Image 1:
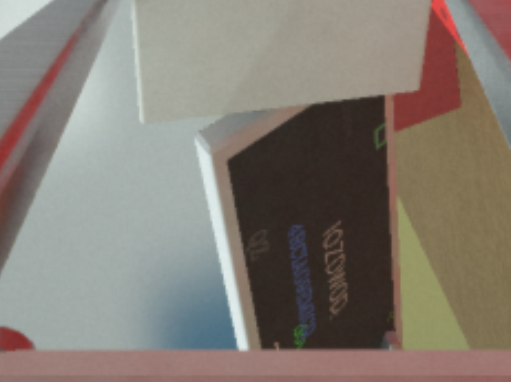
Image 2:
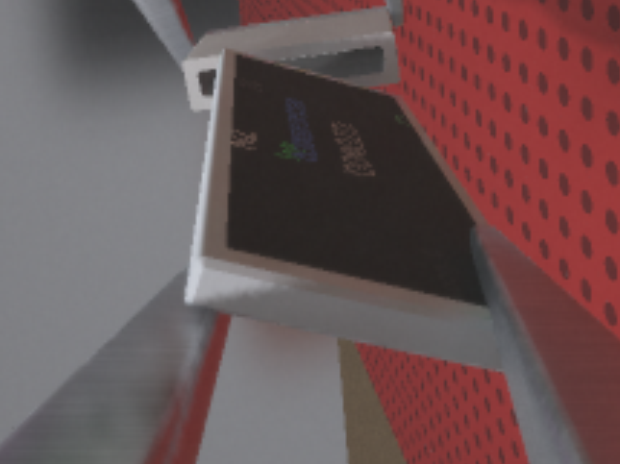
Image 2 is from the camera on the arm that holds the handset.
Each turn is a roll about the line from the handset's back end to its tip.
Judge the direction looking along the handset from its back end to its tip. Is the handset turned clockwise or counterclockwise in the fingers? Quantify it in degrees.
Clockwise, 18.1°
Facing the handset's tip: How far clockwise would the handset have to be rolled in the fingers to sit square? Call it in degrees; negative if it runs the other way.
18.1
